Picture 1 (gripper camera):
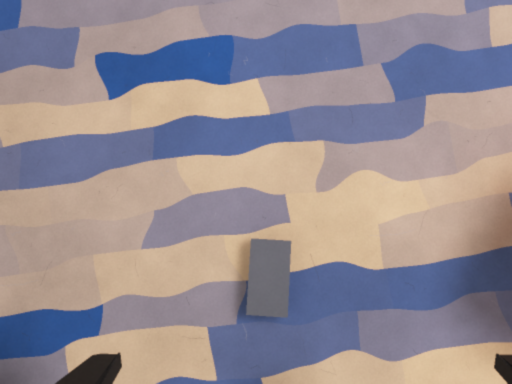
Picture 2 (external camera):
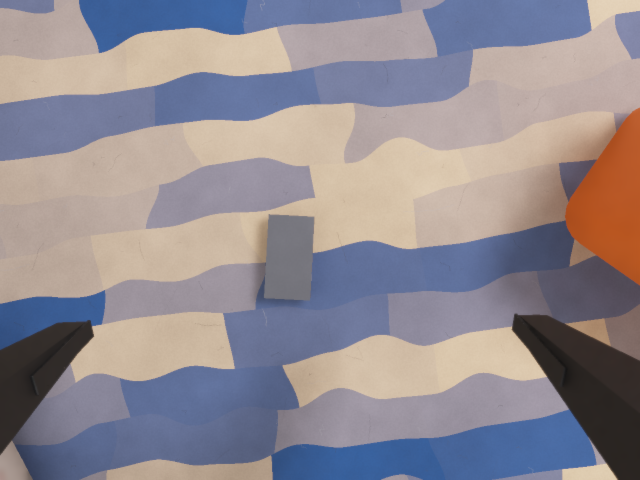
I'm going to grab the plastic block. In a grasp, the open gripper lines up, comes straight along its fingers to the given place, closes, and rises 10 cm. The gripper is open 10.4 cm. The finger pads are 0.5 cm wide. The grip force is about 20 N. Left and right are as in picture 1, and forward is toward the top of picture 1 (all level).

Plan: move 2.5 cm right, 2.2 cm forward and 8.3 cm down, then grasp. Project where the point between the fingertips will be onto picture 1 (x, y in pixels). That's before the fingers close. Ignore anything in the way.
[337, 261]

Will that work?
No.
